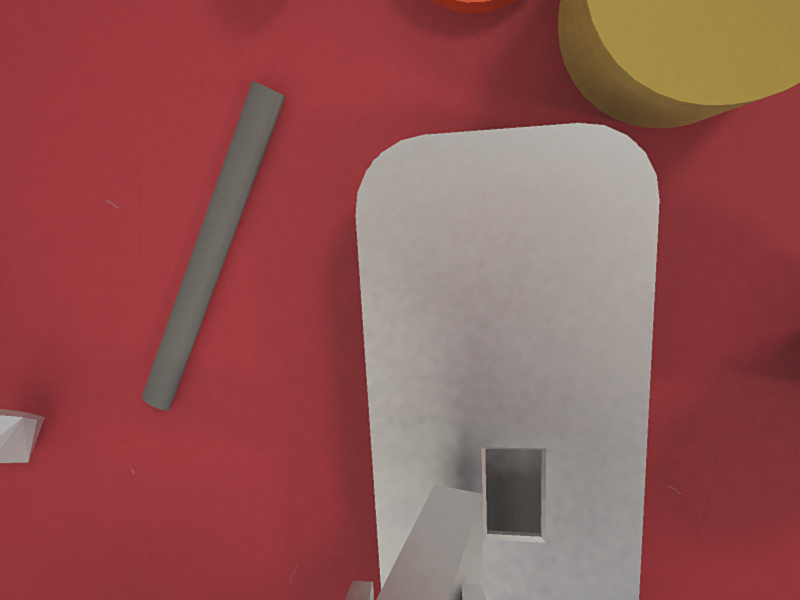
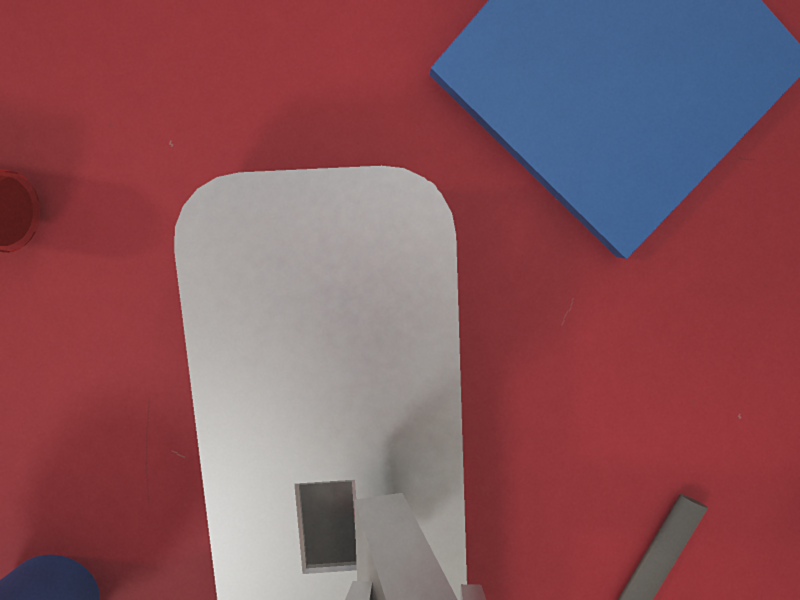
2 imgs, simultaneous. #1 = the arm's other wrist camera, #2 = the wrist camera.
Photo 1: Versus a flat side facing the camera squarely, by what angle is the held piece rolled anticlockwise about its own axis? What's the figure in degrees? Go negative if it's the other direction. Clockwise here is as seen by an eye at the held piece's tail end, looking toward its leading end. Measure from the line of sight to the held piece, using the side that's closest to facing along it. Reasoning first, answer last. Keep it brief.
Across its leading end, its midline runs from [442, 522] to [477, 529]
Square to the camera, that would run from [442, 517] to [476, 534]
So it's rolled about 17° anticlockwise
Answer: 17
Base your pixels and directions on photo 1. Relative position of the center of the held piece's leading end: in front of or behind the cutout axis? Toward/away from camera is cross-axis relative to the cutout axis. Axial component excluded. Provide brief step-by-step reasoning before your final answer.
Photo 1: leading end at [459, 525], cutout at [513, 495]
Photo 2: leading end at [378, 535], cutout at [328, 527]
Let g be the gap along the axis, d the offset away from photo 1's camera, and s the offset to the right in photo 1
s ≈ -10.9 mm
In photo 1 it looks 5.0 mm out along the axis: 0.54 g + 0.84 d + 0.08 s = 5.0
In photo 2 it looks 0.3 mm out along the axis: 0.56 g - 0.81 d + 0.2 s = 0.3
Solving: g = 7.5 mm, d = 2.1 mm
Answer: Behind
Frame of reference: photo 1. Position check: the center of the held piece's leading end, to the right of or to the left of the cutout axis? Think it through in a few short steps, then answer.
Leading end at [459, 525], cutout at [513, 495]
Gap along the axis ≈ 7.5 mm
Pushed straight in, it lands at [460, 503]
Its miss has a component of 53.2 px to the left
Scale that way ≈ 4.89 px/mm
Offset = 53.2 / 4.89 = 10.9 mm
Answer: Left
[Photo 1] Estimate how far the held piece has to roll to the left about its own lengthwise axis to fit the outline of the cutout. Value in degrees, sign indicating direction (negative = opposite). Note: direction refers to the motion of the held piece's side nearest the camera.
2
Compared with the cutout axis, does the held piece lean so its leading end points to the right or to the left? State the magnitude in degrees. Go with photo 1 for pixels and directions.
12° right
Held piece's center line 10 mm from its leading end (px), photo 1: [446, 562]
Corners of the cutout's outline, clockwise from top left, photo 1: [485, 450], [542, 452], [541, 539], [486, 536]
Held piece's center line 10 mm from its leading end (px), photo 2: [389, 567]
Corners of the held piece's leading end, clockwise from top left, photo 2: [359, 501], [395, 496], [396, 569], [362, 575]
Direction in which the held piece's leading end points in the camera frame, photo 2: [-0.24, -0.11, 0.96]
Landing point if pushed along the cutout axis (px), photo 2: [378, 514]
